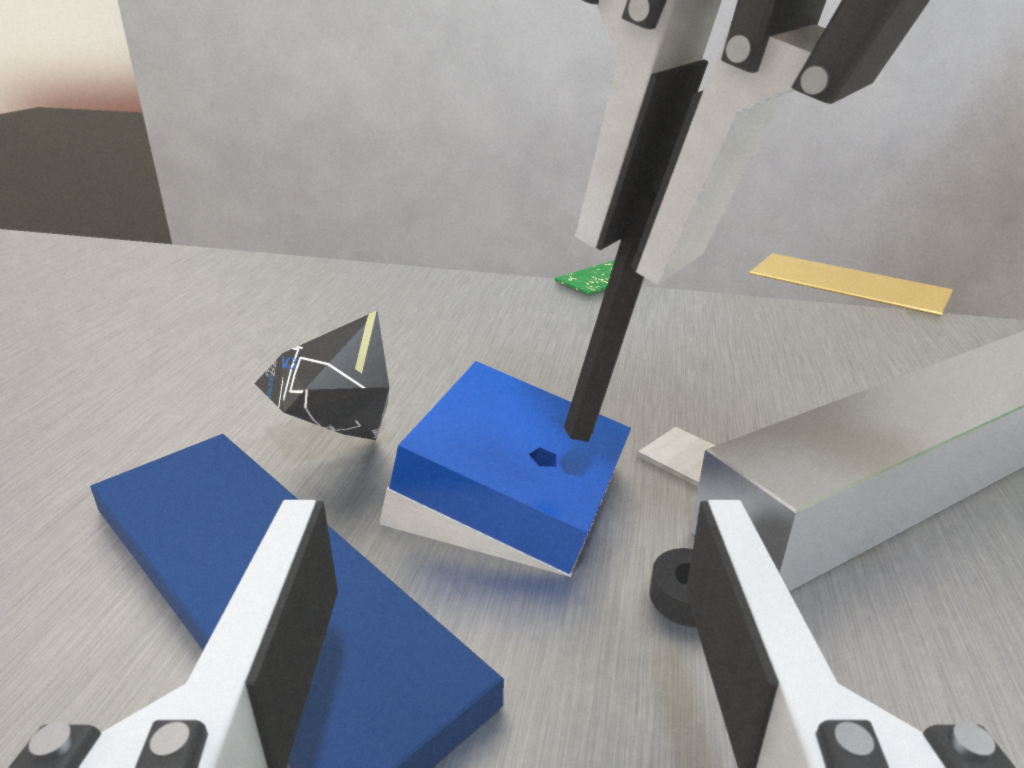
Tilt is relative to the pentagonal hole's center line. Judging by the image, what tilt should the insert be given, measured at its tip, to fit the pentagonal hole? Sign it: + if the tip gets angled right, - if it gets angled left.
-3°

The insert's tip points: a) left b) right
b

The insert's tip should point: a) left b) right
a

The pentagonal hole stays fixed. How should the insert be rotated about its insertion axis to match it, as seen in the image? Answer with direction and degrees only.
counterclockwise 17 degrees

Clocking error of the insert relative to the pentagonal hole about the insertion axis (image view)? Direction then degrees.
CW 17 deg

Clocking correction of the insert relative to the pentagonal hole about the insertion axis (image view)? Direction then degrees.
CCW 17 deg

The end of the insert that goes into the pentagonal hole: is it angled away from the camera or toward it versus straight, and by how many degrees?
Toward the camera, 2°

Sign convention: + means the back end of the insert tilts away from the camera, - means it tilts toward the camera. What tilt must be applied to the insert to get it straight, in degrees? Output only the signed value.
-2

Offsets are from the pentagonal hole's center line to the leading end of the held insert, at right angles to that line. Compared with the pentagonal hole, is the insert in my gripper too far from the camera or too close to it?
It's too close to the camera.

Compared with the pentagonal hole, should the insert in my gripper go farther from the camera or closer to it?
It should go farther from the camera.

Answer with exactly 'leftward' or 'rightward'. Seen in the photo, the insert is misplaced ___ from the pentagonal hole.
rightward
